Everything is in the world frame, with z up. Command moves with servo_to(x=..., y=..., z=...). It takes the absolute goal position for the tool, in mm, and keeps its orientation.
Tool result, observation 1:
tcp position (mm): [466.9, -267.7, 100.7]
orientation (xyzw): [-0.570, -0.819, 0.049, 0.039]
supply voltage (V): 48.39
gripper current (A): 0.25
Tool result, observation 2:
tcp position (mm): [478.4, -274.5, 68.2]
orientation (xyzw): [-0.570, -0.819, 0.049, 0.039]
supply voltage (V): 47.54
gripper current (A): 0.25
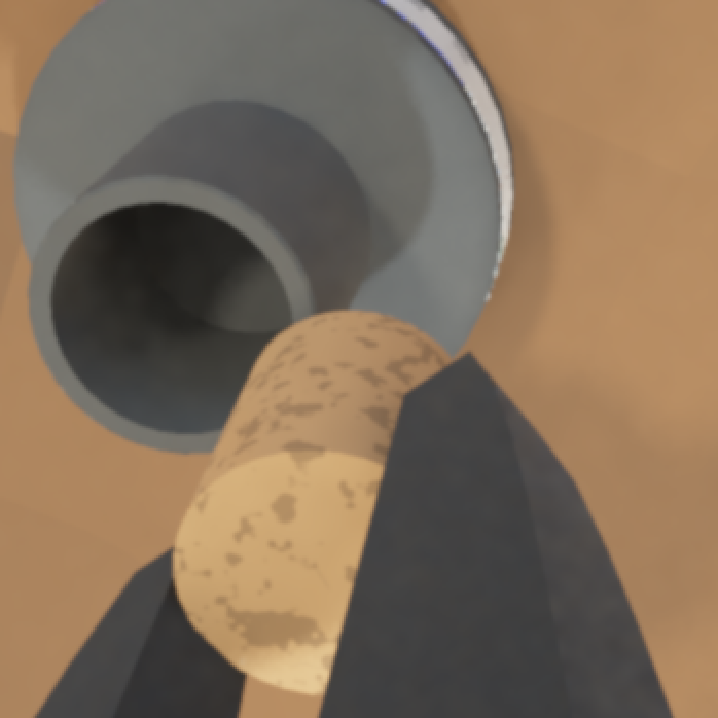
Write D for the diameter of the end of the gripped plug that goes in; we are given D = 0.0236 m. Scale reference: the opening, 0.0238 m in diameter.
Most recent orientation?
[-0.570, -0.819, 0.049, 0.039]
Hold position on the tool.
servo_to(x=478.4, y=-274.5, z=68.2)
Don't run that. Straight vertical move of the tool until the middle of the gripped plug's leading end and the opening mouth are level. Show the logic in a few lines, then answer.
Now at [478.4, -274.5, 68.2]
Move by [0.0, 0.0, -1.5]
x: 478.4 + 0.0 = 478.4
y: -274.5 + 0.0 = -274.5
z: 68.2 - 1.5 = 66.7
Answer: servo_to(x=478.4, y=-274.5, z=66.7)
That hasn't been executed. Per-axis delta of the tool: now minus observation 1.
[11.5, -6.8, -32.5]
